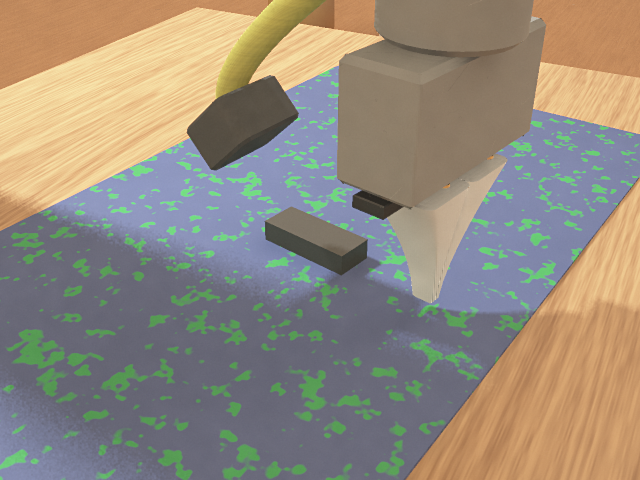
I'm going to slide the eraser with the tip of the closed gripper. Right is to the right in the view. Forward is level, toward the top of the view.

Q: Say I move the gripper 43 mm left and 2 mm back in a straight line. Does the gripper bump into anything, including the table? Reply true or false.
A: false
